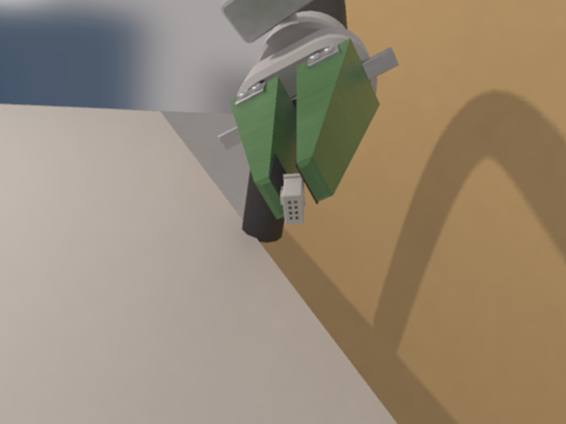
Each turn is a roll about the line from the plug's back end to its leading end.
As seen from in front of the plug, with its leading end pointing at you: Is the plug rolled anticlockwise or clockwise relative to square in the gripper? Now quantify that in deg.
Clockwise, 23°
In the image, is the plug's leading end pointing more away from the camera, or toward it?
Toward
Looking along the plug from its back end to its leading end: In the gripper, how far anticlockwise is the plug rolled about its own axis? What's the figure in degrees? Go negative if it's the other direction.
23
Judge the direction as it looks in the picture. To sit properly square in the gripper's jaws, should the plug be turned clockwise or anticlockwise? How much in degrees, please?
Anticlockwise, 23°
